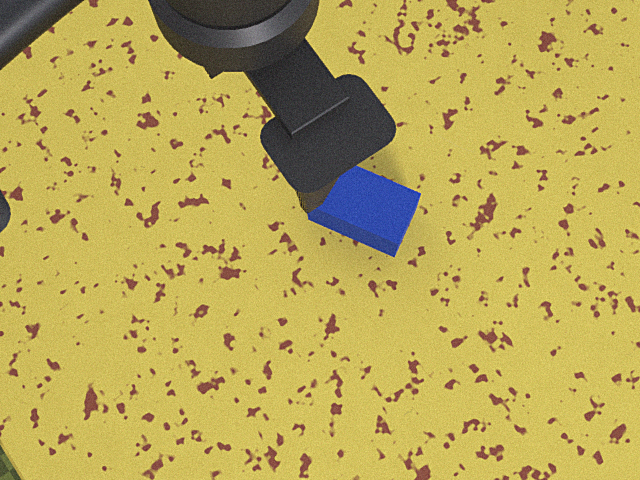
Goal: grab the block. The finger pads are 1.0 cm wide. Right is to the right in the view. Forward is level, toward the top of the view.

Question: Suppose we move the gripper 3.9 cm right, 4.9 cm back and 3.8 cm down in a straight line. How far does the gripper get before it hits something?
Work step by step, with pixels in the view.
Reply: Path of the gripper's tip: (263, 136) to (345, 256)
Height above the table: 7.9 cm to 4.1 cm
Nothing is in the way.
Answer: All the way
